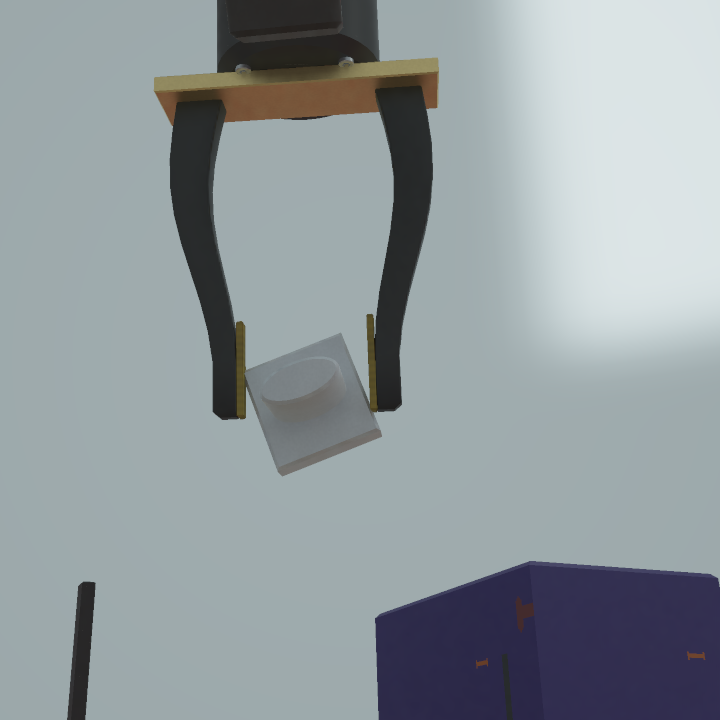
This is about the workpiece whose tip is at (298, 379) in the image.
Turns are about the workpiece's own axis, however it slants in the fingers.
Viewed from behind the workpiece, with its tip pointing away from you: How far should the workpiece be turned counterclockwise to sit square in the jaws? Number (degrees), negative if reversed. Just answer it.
+19
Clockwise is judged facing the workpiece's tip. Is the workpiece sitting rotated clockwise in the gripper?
no
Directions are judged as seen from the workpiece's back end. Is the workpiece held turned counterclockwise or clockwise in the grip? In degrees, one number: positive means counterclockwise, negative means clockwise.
-19
